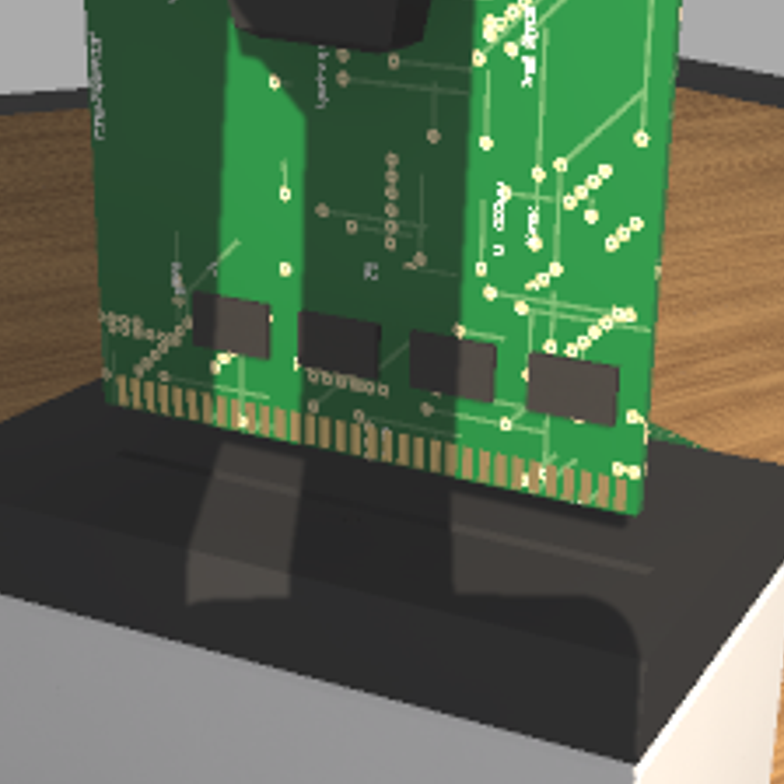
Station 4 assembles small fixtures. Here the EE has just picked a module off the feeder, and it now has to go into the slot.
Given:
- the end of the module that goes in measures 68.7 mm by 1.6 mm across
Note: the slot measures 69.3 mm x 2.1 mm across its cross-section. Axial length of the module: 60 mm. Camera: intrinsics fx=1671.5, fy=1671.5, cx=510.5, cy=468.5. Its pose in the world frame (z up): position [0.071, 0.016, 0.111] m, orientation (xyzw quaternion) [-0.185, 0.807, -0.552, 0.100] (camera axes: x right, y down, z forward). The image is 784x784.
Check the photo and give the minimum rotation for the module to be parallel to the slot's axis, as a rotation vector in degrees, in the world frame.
[0, 0, 0]

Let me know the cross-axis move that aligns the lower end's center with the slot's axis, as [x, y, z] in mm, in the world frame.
[-1.4, -0.1, 0.0]

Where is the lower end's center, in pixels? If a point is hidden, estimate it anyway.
[356, 454]

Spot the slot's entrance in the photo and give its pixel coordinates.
[367, 508]

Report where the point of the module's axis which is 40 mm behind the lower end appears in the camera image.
[359, 100]

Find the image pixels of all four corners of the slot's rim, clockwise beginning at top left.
[118, 456], [129, 451], [646, 566], [639, 573]

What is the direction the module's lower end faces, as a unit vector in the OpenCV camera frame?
[-0.04, 0.93, 0.37]

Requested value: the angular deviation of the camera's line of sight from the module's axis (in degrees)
69°

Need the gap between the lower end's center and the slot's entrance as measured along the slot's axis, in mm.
6.4 mm

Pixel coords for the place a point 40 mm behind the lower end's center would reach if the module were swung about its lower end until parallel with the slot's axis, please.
[359, 100]

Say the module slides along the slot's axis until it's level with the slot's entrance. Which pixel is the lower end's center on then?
[356, 505]

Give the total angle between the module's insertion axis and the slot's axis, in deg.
0°
